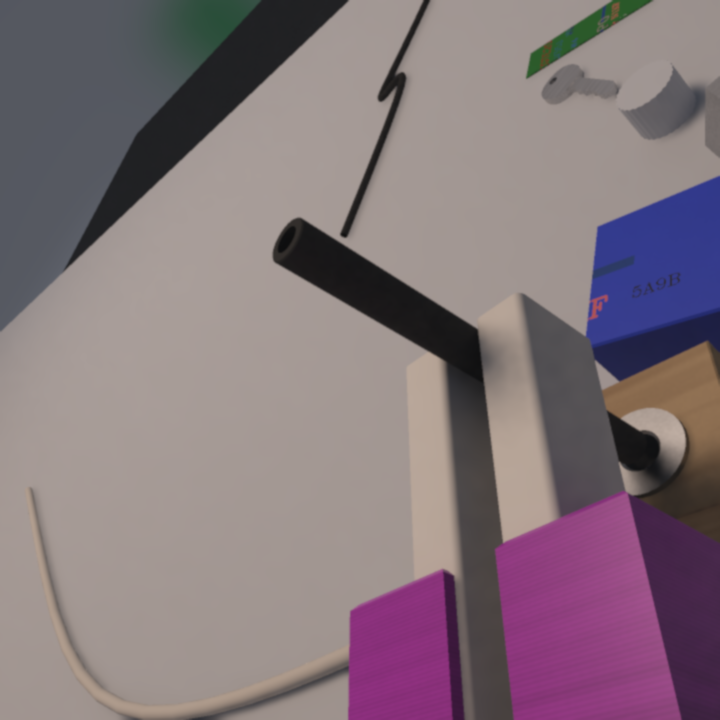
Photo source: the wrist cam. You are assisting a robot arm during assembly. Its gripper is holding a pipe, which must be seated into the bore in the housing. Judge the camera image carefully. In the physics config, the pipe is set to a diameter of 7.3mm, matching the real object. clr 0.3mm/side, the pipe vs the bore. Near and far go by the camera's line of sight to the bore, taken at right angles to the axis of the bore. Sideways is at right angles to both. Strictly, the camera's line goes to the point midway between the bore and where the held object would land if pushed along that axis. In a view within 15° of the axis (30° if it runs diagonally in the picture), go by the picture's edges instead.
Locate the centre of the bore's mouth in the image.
(639, 450)

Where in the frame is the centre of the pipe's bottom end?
(629, 446)

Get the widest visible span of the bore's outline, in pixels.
41

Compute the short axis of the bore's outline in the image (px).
32

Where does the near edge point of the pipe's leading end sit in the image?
(641, 456)

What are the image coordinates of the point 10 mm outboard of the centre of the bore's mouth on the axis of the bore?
(610, 427)

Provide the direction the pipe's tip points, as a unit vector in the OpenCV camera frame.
[0.76, 0.41, 0.50]

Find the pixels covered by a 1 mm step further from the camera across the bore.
4.1

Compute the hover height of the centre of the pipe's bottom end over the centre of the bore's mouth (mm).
2.2

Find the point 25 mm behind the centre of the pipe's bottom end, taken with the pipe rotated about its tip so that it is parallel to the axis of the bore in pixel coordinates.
(554, 384)

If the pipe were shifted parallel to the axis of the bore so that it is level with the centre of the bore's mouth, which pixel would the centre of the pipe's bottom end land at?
(635, 451)

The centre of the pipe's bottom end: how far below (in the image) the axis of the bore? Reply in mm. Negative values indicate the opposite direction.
0.5

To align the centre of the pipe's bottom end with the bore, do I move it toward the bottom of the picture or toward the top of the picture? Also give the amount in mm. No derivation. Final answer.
0.5 mm up

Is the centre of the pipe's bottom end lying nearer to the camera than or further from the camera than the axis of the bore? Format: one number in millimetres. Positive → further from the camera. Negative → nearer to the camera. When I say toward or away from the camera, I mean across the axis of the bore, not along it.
0.4

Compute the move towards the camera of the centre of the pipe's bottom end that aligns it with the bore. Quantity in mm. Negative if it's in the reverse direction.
0.4

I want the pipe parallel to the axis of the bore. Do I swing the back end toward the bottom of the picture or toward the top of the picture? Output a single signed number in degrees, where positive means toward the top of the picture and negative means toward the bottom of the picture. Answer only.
6

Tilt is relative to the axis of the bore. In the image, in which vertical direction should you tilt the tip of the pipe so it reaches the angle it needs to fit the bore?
Down
